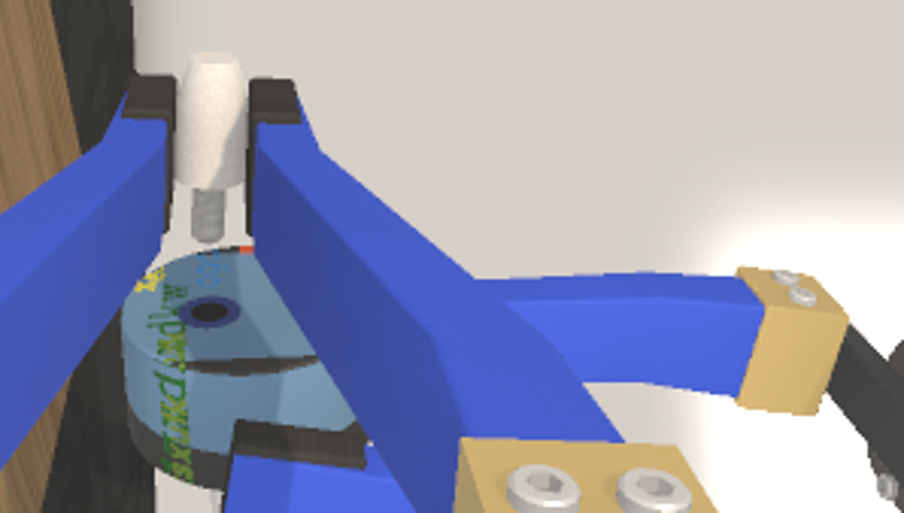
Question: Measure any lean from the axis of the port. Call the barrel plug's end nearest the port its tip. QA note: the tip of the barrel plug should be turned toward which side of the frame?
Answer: Right

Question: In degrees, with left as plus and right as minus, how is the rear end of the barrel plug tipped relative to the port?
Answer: -5°

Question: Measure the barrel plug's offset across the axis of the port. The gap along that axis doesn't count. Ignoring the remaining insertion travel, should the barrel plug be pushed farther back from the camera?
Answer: No.

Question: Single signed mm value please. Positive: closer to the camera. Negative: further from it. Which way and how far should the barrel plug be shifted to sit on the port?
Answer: 5

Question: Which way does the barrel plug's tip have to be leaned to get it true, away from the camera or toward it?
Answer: Away

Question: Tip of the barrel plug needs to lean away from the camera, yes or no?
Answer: Yes

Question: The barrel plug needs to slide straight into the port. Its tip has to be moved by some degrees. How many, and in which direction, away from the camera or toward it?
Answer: 3 degrees, away from the camera.
